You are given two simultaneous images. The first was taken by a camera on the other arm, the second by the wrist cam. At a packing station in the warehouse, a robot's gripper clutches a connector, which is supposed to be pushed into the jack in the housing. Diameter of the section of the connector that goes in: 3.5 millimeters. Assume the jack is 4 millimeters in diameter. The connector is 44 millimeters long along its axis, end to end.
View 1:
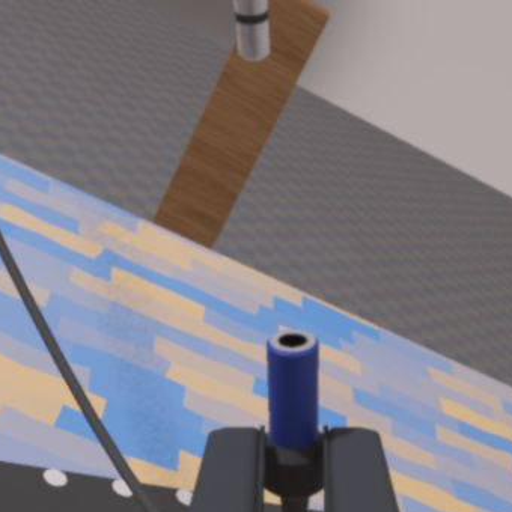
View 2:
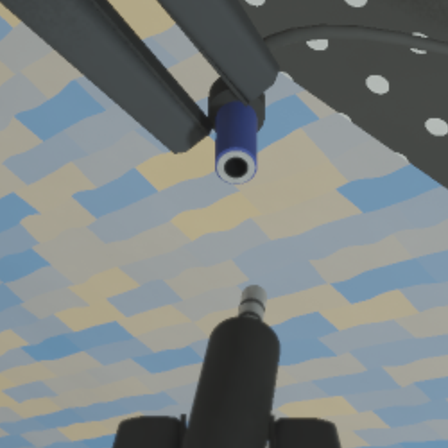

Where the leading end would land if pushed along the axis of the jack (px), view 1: (263, 341)
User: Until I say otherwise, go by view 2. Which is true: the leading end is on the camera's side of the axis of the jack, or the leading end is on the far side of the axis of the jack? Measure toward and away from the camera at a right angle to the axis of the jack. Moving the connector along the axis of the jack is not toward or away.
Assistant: Camera's side
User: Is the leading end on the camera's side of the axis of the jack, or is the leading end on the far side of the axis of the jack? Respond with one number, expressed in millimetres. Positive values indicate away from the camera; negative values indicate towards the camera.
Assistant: -2.6
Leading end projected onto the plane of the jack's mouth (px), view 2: (253, 153)
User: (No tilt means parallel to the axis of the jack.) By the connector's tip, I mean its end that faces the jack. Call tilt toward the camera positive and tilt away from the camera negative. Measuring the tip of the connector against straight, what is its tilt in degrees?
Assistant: -10°
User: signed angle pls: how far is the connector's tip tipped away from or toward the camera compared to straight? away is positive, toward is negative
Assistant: +10°
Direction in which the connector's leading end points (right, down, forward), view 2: [0.10, -0.56, 0.82]
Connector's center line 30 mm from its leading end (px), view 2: (229, 420)
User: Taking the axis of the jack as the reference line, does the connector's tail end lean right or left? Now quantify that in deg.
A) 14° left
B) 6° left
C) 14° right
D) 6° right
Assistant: B
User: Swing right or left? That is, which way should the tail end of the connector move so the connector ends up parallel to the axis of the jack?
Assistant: Right
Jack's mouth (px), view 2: (236, 167)
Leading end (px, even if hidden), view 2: (254, 294)
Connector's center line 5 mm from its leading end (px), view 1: (251, 11)
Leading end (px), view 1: (254, 56)
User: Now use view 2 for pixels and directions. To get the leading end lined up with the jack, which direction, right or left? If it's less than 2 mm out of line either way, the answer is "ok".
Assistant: Left
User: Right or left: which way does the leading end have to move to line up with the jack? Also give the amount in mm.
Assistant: Left, 2.8 mm
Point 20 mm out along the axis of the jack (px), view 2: (235, 240)
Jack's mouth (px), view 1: (292, 340)
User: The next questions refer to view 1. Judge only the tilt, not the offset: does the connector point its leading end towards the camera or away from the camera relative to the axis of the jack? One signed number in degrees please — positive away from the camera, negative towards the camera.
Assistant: 11
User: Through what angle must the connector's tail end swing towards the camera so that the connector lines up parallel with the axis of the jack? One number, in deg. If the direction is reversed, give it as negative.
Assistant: -11
